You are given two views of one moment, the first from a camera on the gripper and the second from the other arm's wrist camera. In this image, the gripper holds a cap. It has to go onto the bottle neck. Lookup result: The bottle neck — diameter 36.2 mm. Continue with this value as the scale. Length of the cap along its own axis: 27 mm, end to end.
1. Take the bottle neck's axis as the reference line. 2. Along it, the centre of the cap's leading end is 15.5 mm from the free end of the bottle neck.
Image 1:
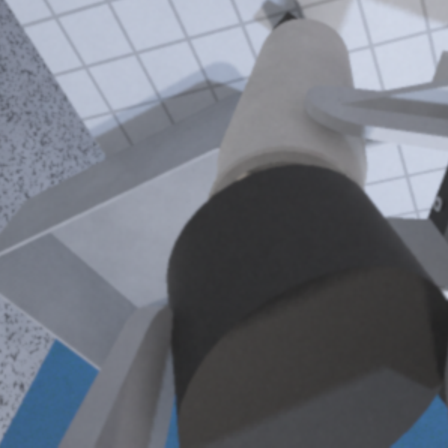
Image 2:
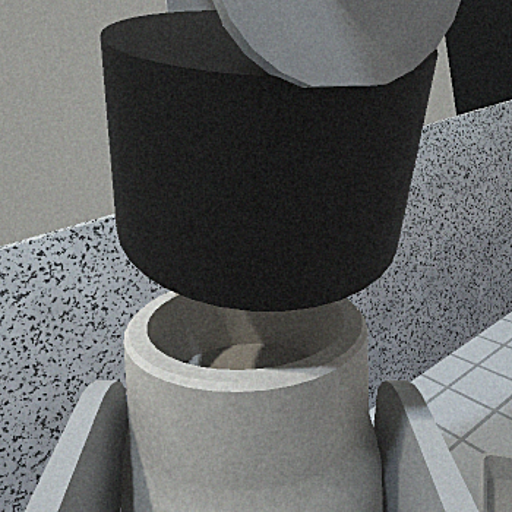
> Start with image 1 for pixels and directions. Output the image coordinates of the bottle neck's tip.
(287, 219)
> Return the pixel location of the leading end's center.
(280, 259)
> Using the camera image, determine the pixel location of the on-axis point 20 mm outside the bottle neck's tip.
(279, 288)
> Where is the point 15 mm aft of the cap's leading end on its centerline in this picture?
(304, 321)
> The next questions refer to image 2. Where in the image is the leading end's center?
(257, 214)
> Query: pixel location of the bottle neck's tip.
(245, 315)
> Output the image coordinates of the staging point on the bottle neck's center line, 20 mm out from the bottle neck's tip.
(240, 186)
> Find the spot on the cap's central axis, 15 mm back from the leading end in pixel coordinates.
(263, 122)
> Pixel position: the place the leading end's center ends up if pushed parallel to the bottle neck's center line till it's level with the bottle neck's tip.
(261, 313)
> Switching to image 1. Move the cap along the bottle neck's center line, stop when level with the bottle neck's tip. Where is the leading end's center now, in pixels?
(286, 210)
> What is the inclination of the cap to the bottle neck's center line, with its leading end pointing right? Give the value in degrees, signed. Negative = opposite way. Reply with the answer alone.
-19.7
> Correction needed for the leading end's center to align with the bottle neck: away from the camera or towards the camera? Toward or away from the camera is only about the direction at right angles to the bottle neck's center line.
Away
